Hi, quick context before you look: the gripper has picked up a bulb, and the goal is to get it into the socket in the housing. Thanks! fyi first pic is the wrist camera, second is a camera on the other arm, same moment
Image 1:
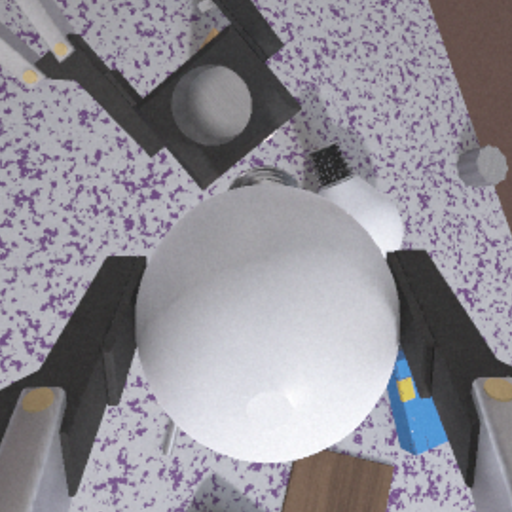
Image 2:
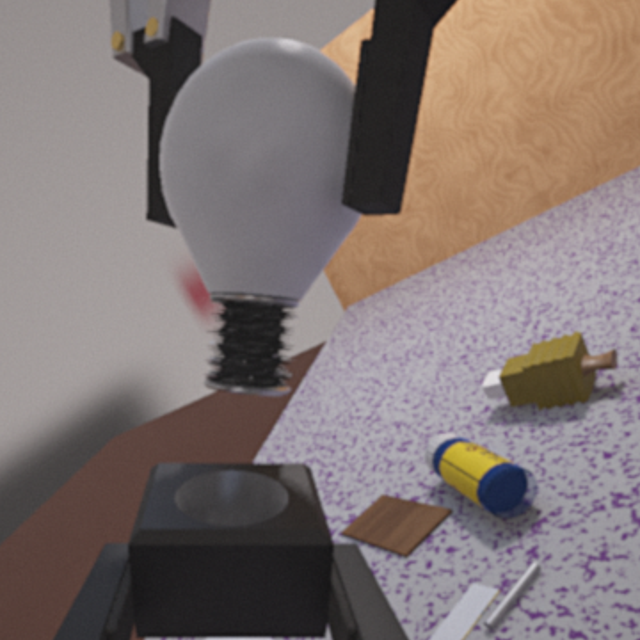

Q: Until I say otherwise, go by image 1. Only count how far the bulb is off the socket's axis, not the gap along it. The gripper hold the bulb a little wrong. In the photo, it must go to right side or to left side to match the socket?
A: Left side

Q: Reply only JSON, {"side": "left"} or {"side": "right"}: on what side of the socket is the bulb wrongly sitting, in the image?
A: {"side": "right"}

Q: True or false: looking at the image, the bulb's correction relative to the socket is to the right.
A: False

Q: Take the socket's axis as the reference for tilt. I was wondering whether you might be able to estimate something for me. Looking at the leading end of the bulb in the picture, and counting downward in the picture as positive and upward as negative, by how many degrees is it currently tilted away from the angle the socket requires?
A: -12°

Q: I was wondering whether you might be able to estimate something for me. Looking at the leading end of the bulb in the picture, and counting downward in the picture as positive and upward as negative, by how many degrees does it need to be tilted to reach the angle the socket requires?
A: +12°

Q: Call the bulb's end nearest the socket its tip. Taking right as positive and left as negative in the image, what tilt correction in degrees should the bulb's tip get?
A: 4°

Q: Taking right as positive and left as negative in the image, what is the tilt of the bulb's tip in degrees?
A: -4°

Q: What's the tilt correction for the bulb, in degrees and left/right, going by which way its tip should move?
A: 4° right

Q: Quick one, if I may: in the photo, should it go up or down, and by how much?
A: Up, 29.7 mm

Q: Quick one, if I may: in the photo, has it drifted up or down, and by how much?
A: Down, 29.7 mm
